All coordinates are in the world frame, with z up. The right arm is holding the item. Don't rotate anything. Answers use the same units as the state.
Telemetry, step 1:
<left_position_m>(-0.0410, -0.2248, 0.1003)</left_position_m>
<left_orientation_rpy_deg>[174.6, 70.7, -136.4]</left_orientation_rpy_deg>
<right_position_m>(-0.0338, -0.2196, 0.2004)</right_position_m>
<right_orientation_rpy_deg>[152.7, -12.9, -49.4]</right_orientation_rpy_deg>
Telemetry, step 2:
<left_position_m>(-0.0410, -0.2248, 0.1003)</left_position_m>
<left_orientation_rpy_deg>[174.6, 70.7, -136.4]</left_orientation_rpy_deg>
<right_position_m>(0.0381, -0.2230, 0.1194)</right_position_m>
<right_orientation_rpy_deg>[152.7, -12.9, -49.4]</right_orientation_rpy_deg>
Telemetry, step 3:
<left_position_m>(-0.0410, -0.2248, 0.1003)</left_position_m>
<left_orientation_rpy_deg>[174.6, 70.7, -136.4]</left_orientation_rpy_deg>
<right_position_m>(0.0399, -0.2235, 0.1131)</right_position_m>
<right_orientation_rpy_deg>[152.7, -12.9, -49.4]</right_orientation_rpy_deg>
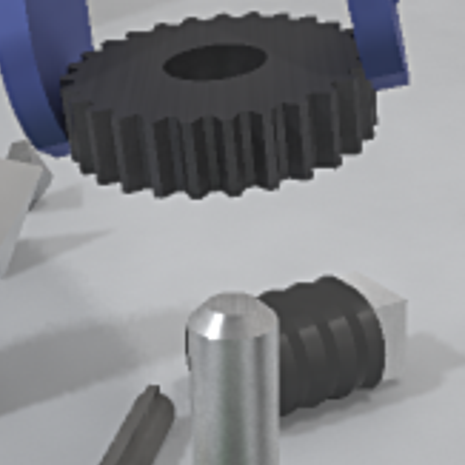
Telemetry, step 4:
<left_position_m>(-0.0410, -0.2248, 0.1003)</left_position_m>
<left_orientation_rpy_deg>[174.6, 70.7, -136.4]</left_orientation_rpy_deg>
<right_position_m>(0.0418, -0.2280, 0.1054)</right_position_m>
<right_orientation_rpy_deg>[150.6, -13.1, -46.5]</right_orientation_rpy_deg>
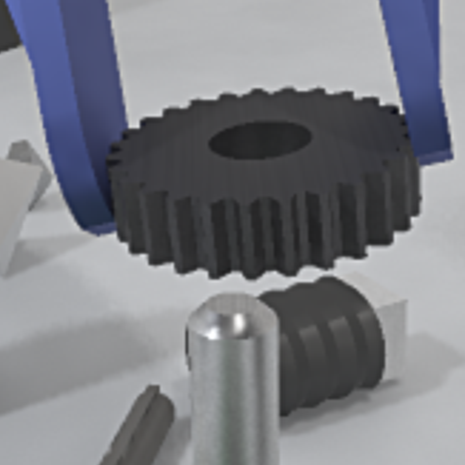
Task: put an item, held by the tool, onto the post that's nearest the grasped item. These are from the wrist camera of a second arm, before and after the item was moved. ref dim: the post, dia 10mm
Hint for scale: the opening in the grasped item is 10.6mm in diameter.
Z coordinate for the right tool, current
0.1054
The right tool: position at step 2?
(0.0381, -0.2230, 0.1194)
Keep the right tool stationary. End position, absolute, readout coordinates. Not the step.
(0.0418, -0.2280, 0.1054)
